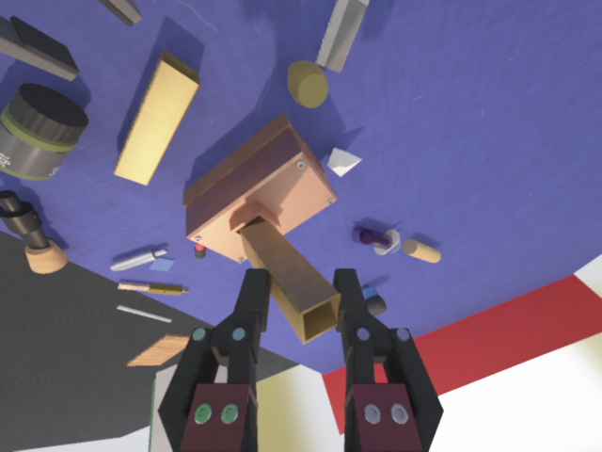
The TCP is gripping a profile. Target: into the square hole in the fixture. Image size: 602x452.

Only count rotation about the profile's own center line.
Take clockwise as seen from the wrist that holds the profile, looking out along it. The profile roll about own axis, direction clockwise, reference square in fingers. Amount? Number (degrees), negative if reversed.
-5
